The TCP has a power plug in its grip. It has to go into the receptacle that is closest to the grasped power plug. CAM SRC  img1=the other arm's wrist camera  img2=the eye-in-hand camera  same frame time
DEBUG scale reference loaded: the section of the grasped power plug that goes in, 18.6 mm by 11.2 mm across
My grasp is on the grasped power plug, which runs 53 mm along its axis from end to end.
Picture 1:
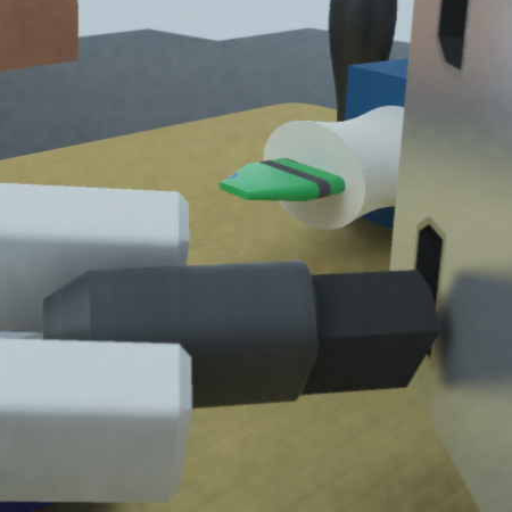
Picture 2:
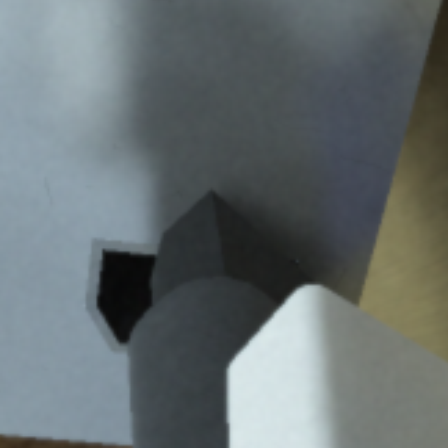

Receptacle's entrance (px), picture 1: (425, 285)
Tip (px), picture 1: (415, 325)
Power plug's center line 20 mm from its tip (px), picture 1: (281, 333)
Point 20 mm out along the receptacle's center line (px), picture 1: (294, 286)
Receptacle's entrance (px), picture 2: (187, 305)
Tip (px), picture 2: (235, 281)
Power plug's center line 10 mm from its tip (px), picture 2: (244, 336)
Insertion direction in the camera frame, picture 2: [-0.07, -0.68, 0.73]
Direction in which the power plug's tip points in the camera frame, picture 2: [-0.10, -0.64, 0.77]
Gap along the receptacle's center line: 2.6 mm
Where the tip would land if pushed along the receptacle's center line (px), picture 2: (234, 267)
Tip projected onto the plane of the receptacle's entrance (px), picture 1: (433, 325)

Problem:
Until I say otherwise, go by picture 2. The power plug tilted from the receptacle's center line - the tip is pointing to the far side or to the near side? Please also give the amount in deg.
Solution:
3° to the far side

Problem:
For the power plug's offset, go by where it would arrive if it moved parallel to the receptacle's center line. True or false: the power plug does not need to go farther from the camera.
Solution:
False

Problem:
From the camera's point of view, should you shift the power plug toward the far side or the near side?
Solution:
The far side

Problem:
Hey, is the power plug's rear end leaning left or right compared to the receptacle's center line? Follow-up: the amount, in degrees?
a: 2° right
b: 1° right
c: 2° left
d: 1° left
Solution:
a

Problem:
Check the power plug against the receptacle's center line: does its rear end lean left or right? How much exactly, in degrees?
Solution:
2° right

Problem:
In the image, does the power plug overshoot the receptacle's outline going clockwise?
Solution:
Yes.

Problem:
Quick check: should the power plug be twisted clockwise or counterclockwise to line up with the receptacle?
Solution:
counterclockwise

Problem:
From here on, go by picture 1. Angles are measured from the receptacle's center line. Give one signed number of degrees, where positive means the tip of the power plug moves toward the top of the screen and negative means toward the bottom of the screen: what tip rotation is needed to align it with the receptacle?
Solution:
-3

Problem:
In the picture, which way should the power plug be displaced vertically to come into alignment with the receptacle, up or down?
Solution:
Up

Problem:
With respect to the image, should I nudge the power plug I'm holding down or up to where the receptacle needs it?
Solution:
up
